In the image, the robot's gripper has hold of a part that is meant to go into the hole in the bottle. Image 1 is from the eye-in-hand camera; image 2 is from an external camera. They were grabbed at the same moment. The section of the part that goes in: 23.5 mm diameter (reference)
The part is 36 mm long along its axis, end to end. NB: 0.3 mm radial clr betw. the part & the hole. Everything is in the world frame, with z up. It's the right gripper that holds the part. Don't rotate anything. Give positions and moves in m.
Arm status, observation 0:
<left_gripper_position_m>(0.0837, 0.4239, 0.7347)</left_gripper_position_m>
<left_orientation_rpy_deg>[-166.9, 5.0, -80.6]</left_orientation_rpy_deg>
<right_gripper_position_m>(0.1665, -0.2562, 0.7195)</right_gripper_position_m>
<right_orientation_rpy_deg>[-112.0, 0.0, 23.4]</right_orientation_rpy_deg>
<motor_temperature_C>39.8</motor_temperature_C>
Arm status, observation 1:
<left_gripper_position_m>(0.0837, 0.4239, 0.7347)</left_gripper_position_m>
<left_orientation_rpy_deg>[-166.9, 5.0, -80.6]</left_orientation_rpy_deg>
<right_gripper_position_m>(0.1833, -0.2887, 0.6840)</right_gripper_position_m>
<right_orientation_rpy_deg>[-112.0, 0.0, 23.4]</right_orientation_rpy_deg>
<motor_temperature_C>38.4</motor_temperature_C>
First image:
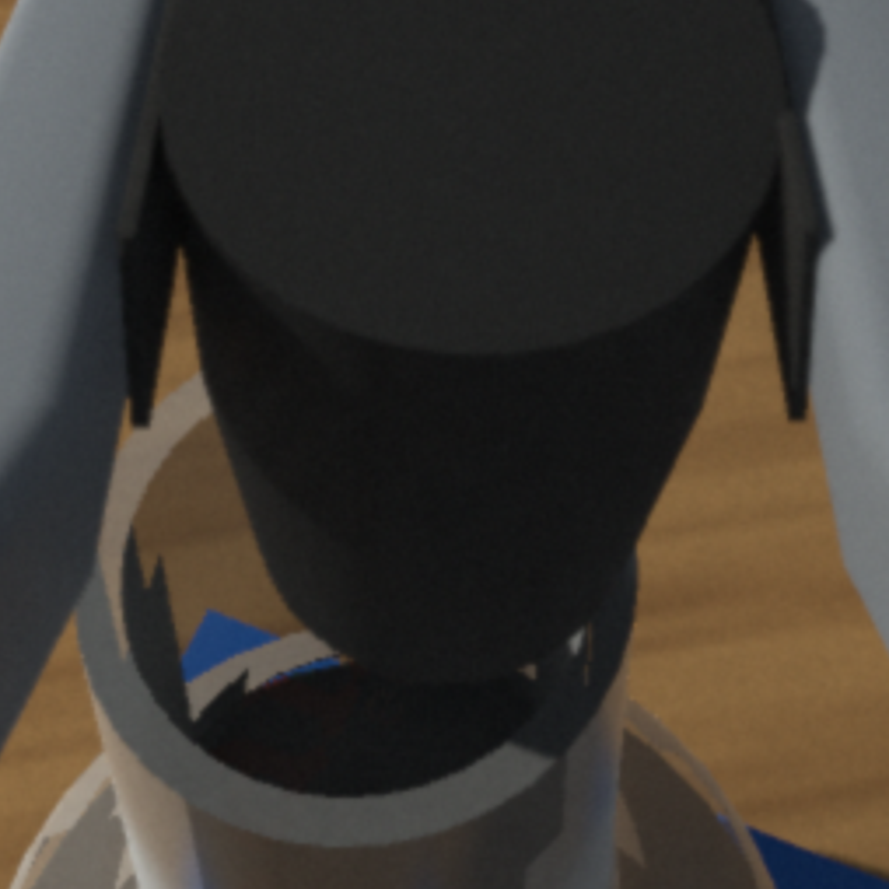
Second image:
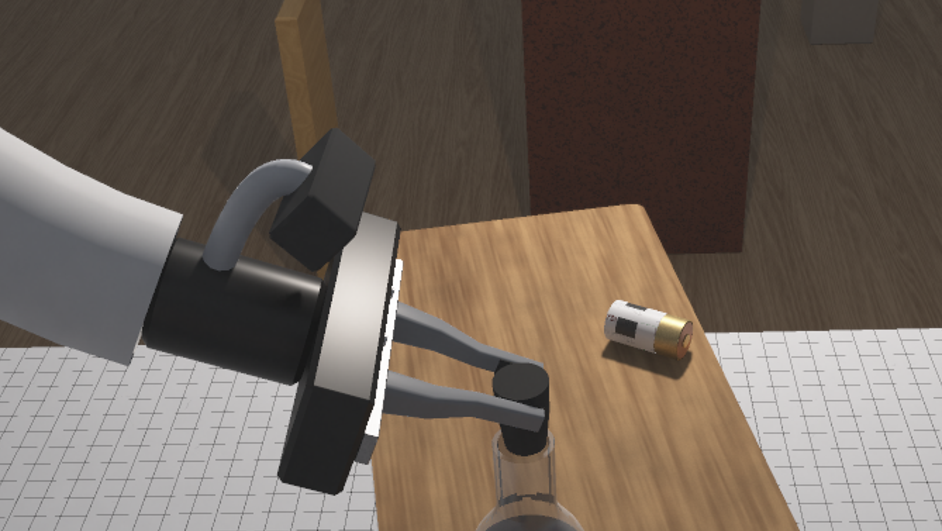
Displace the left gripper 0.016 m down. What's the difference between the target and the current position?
(0.0000, 0.0000, -0.0160)
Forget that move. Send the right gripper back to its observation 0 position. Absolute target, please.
(0.1665, -0.2562, 0.7195)
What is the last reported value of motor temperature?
38.4 C
